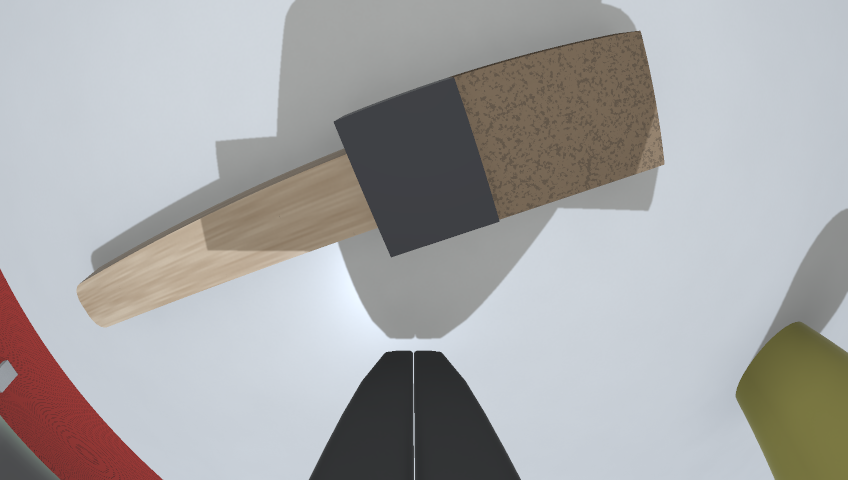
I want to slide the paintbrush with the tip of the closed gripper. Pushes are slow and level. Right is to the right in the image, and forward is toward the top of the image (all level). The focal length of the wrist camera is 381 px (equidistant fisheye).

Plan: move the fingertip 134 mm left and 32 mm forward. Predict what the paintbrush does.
It slides, and turns clockwise by about 10° (seen from above).

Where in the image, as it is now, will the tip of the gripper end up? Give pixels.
(50, 256)

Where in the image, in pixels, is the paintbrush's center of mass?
(336, 195)

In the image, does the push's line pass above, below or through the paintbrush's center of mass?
Below it
